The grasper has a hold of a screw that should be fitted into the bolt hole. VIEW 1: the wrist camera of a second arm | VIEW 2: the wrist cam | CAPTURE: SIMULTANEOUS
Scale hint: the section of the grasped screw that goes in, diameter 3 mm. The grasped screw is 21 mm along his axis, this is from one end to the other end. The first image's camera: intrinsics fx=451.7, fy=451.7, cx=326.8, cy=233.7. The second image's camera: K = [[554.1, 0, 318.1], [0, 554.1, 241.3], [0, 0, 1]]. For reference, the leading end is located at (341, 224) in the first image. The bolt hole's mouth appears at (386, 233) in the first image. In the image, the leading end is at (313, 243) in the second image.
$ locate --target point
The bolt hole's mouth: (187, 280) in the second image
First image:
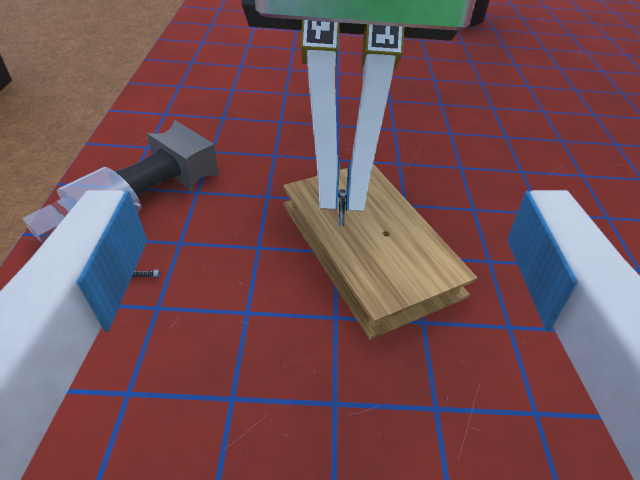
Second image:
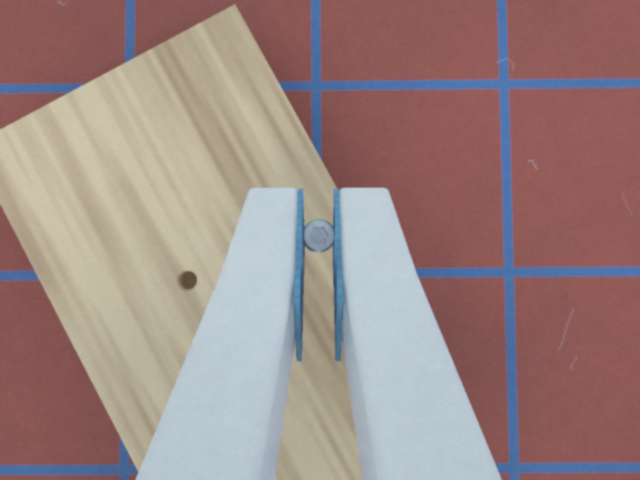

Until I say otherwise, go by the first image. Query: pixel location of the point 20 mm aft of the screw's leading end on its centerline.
(342, 193)
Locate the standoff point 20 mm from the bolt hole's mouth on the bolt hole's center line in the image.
(392, 205)
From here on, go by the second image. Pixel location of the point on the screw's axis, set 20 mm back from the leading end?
(318, 236)
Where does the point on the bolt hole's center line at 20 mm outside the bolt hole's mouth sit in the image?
(156, 281)
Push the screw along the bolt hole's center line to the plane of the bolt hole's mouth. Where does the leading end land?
(314, 246)
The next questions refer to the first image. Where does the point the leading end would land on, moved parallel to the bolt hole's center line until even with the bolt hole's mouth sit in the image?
(339, 239)
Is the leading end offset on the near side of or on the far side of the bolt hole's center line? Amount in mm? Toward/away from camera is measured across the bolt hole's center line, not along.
Near side, 10.0 mm
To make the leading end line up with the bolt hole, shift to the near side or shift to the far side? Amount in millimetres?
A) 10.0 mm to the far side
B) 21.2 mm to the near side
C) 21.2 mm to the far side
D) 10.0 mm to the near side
A
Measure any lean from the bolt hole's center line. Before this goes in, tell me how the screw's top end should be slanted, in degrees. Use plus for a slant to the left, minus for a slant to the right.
-2.9°
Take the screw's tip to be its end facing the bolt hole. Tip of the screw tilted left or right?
Right
